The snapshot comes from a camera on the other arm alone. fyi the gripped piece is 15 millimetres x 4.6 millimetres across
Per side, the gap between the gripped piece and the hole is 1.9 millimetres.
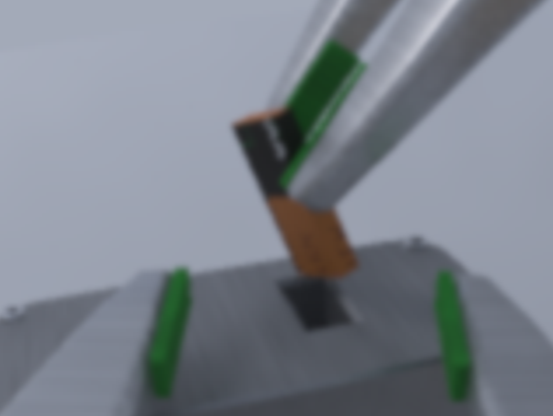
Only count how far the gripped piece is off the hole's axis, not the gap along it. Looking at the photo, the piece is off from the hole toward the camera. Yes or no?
No
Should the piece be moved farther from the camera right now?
No
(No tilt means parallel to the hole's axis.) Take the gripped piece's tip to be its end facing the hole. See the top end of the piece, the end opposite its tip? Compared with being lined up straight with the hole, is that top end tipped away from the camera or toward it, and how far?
Away from the camera, 8 degrees.
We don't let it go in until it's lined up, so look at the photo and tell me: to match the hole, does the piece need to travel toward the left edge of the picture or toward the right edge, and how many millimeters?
Toward the left edge, 2.3 mm
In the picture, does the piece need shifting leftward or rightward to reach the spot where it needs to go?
It needs shifting leftward.
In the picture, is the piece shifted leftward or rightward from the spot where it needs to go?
It's shifted rightward.
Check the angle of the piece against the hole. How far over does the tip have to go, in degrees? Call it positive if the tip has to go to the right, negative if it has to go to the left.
-20°
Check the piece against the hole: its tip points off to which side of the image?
Right
